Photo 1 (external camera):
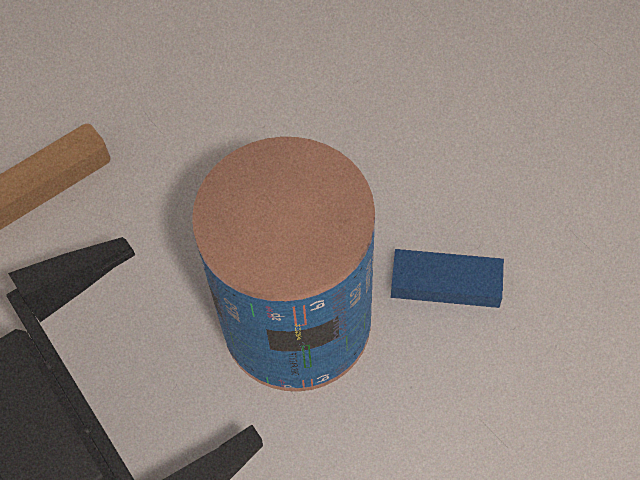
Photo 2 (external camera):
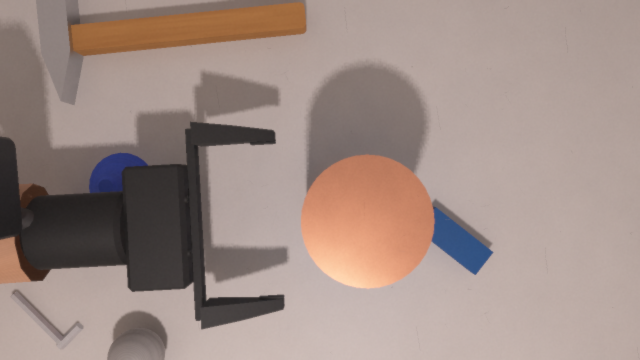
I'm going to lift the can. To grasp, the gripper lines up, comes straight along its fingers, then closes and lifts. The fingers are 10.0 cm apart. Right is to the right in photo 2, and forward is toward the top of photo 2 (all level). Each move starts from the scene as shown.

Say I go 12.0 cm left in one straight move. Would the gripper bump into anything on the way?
No

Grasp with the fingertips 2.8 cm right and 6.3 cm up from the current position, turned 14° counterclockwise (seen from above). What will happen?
The fingers miss it, and close on air.

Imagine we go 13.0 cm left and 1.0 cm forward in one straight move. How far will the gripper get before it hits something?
All the way

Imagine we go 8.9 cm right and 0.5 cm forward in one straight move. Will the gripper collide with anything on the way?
Yes

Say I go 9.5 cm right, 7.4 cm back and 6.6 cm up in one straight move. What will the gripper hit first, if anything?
The can
